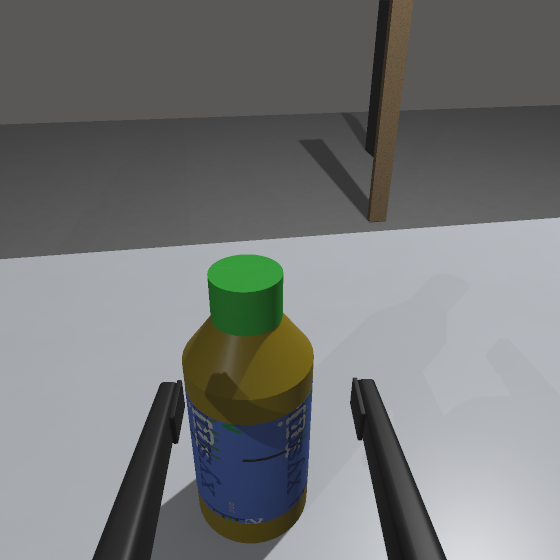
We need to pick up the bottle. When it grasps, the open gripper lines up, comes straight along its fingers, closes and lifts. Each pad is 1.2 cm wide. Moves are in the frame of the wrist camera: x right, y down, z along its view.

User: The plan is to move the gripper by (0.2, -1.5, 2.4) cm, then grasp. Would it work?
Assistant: No

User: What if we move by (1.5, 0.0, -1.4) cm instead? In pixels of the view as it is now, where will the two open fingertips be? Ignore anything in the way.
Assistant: (223, 403) and (405, 400)

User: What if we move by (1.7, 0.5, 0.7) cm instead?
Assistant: (237, 403) and (397, 400)

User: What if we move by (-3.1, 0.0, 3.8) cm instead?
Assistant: (127, 371) and (263, 369)

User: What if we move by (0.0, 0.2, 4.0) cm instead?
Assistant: (202, 375) and (337, 373)

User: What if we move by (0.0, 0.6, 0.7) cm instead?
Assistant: (187, 403) and (348, 401)

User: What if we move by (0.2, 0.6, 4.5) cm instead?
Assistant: (209, 382) and (341, 380)

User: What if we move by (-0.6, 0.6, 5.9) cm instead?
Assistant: (196, 376) and (320, 374)

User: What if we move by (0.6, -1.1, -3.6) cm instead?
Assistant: (179, 383) and (393, 379)
